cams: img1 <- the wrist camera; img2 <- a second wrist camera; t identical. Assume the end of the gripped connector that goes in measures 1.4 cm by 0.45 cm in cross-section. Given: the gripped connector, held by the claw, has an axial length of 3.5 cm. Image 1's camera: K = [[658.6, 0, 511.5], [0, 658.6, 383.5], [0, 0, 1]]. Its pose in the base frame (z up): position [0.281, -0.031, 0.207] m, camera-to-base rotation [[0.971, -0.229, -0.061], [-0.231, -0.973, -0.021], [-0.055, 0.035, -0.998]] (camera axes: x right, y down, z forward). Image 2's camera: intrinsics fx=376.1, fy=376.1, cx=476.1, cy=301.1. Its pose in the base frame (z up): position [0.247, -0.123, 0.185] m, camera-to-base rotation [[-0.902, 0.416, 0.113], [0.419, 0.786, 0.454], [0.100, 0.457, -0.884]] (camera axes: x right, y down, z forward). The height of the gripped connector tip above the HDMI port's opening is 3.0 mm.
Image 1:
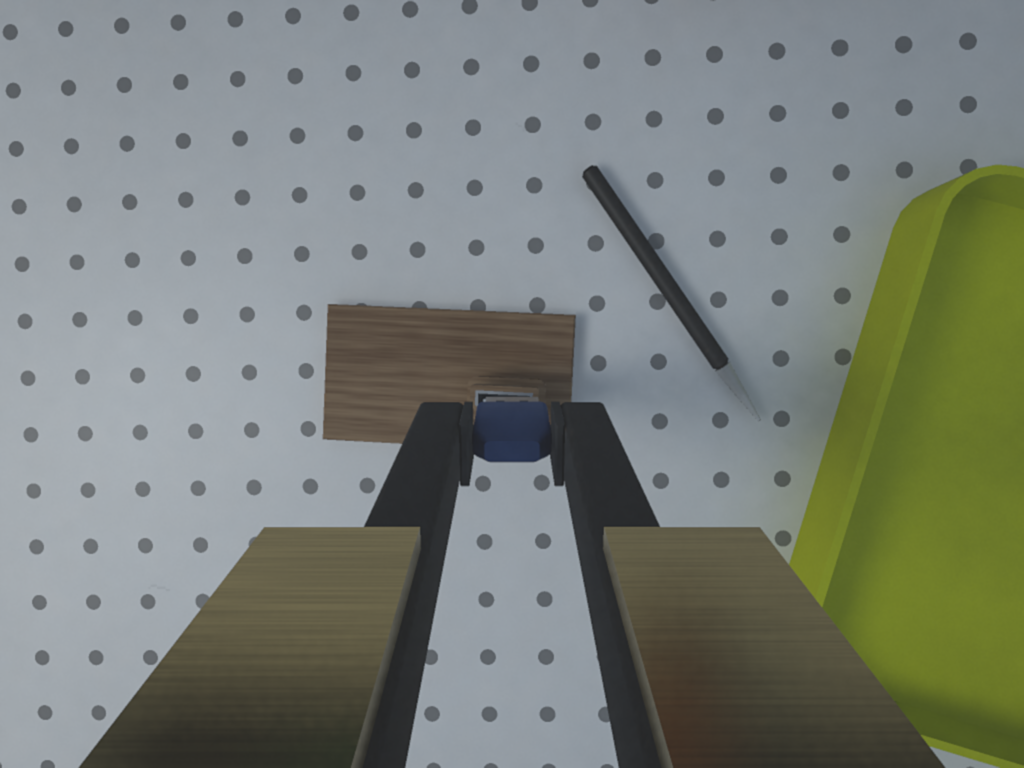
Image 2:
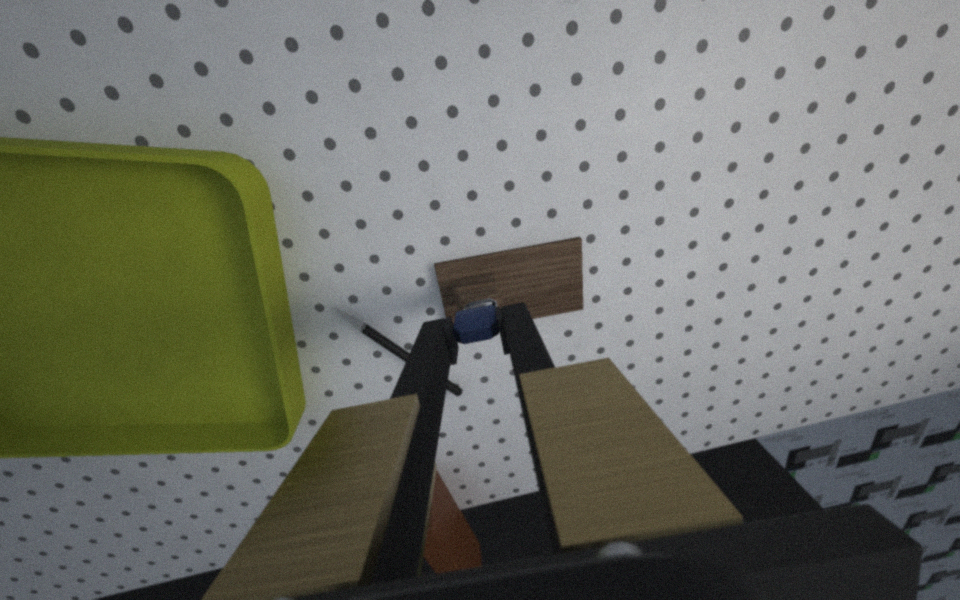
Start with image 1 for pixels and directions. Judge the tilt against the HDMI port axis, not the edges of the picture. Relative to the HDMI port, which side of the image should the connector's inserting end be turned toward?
Right
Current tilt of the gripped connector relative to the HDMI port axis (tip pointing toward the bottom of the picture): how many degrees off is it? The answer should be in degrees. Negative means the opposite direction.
-13
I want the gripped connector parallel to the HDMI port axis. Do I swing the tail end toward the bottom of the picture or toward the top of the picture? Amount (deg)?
13° up
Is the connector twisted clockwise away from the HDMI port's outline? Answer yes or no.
No
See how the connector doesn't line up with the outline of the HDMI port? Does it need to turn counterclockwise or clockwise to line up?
clockwise
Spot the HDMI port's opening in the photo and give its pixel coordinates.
(503, 403)
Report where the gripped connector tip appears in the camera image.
(511, 404)
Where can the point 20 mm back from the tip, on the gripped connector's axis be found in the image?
(511, 428)
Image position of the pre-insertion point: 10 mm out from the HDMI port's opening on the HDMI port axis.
(501, 405)
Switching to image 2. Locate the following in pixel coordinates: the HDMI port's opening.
(480, 305)
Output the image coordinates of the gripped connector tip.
(476, 309)
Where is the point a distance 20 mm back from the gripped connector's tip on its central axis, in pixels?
(476, 323)
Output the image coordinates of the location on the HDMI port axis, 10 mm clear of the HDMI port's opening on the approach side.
(483, 316)
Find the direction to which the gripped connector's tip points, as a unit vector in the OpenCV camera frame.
[0.00, -0.26, 0.97]
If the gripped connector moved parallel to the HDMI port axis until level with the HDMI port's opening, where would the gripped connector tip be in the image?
(475, 306)
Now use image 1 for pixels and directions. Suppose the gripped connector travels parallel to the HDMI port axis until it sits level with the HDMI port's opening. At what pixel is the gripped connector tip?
(512, 403)
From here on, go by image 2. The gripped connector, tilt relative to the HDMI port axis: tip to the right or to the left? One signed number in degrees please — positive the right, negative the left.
+3
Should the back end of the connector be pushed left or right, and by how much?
Right, 3°
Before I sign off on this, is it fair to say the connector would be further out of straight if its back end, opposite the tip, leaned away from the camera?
No
